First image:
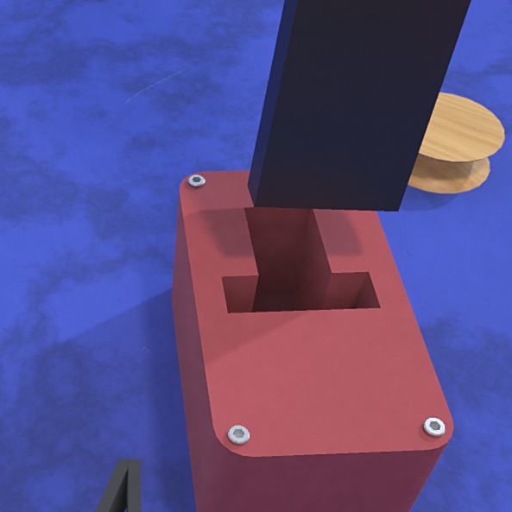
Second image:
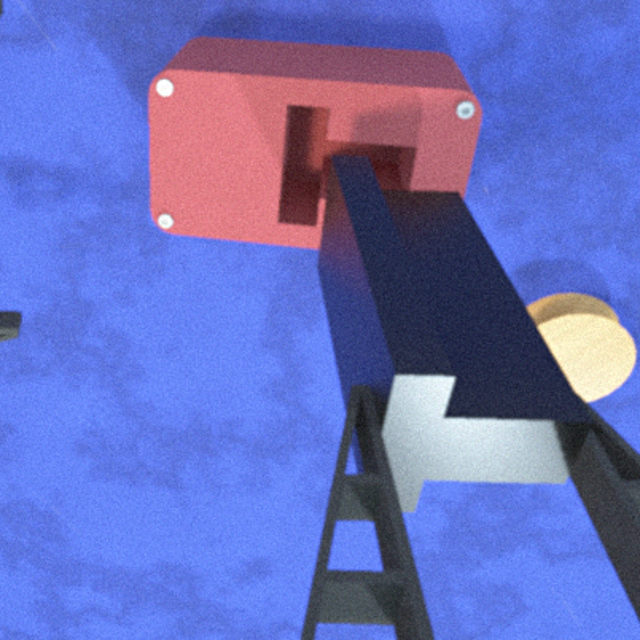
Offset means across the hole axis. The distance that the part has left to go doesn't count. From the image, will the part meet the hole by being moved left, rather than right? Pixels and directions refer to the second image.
Yes
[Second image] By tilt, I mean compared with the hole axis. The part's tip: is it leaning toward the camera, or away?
toward
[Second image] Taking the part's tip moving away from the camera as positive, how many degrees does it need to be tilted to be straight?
6°
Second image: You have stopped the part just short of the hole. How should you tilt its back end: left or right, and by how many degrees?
Left, 8°
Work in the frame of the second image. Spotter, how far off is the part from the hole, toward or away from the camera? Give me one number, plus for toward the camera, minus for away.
-7 mm
